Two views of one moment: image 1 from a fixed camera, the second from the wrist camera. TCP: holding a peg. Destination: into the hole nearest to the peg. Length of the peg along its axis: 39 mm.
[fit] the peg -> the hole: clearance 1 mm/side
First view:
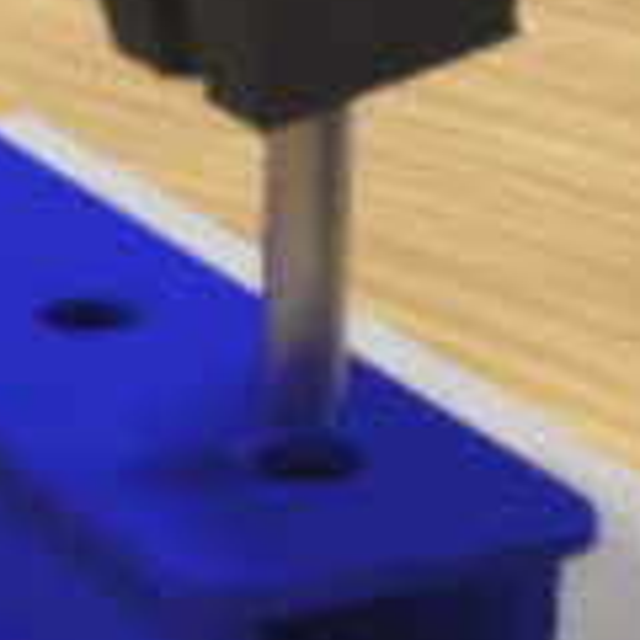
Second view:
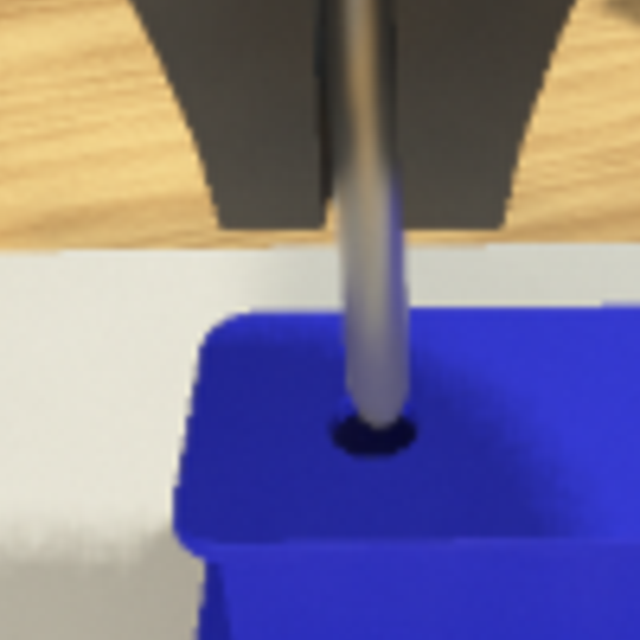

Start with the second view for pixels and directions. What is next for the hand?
It's lined up and straight, so guide it straight in.
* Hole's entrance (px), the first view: (300, 458)
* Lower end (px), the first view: (301, 423)
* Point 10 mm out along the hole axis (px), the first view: (305, 291)
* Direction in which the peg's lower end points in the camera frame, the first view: [0.00, 0.95, 0.31]
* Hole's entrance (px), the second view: (374, 423)
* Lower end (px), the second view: (380, 409)
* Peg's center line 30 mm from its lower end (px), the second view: (363, 86)
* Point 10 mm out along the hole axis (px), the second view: (369, 330)
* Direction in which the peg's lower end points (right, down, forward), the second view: [0.00, 0.79, 0.62]
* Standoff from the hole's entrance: 1.9 mm
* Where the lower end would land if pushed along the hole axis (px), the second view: (381, 425)
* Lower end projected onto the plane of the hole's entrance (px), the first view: (300, 454)
